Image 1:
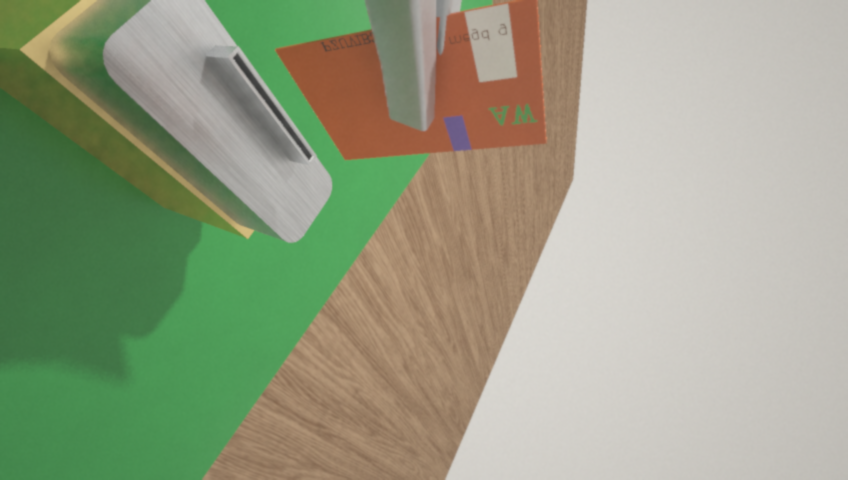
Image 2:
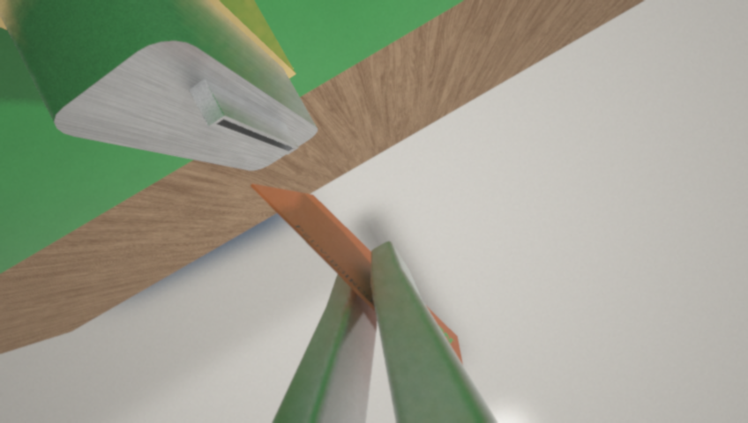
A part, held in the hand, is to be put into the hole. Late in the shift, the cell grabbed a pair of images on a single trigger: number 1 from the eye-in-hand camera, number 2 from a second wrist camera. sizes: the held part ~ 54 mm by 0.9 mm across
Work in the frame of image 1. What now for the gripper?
Tilt the part's back end 13° toward the bottom of the picture and 11° nearer to the camera, pivoting on its leading end. Shift the part 2.9 mm toward the bottom of the picture and 2.9 mm further from the camera. Then slide it straight in.
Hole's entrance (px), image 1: [278, 113]
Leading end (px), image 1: [314, 111]
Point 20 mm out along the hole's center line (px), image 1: [313, 119]
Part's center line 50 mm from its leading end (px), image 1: [435, 95]
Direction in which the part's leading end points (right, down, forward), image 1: [-0.94, 0.01, 0.34]
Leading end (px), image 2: [287, 190]
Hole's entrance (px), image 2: [262, 139]
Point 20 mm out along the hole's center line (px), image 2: [287, 184]
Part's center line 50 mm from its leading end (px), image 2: [385, 287]
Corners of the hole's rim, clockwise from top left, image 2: [216, 125], [223, 120], [294, 148], [289, 152]
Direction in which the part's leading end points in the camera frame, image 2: [-0.71, -0.69, 0.13]
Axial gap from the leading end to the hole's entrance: 23.2 mm
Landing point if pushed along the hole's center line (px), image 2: [258, 137]
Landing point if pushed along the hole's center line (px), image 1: [273, 105]
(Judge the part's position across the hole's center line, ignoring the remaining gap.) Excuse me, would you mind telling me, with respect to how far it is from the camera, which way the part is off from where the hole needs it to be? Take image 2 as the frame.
Too near the camera
